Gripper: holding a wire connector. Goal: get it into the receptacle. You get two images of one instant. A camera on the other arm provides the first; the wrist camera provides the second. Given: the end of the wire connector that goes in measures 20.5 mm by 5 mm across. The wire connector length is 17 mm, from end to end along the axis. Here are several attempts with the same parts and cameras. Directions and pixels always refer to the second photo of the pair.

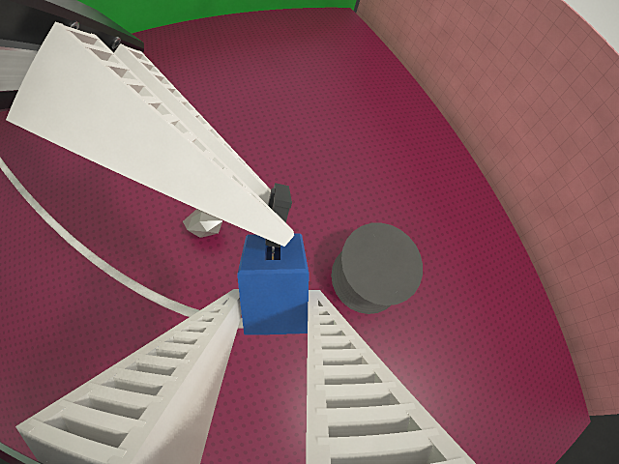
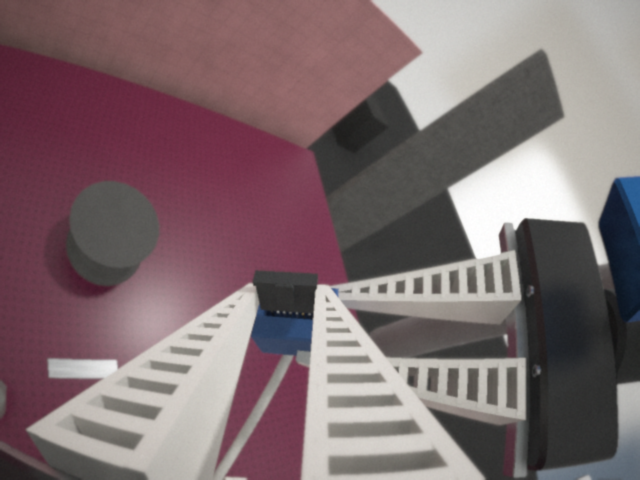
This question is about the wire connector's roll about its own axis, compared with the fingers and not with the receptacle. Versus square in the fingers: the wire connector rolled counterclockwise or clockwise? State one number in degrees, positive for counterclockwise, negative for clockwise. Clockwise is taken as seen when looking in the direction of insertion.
-2.8
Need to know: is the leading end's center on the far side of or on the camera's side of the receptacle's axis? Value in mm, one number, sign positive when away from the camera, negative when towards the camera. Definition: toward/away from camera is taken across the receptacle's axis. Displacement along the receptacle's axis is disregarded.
0.0
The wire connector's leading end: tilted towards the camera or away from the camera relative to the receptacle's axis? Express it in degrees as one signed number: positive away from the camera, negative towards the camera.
-12.9
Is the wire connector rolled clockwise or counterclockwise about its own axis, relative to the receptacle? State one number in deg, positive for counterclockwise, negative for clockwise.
0.9
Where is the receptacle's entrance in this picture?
(290, 311)

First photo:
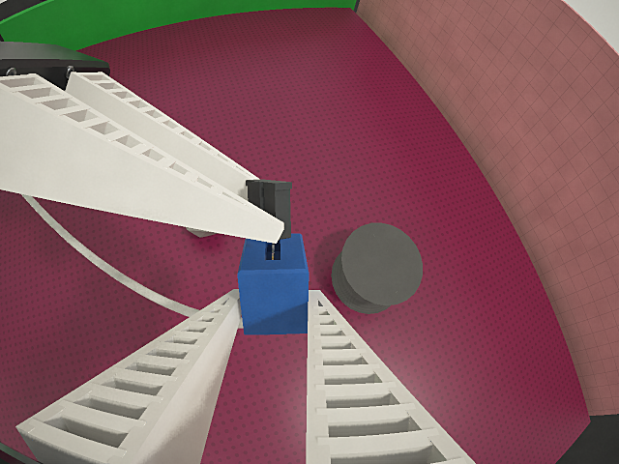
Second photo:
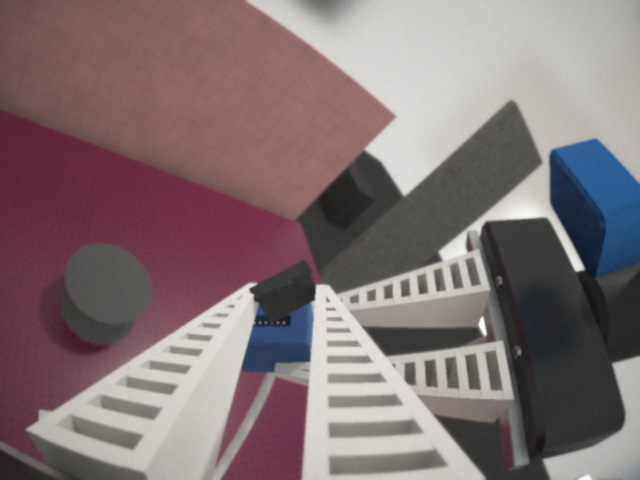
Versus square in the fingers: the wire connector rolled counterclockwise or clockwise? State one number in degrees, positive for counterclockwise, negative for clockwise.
27.8
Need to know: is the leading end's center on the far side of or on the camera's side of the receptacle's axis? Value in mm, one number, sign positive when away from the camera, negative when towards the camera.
-4.6
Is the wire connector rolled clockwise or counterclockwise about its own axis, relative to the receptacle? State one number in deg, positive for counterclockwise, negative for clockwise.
27.7
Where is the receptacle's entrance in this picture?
(265, 320)
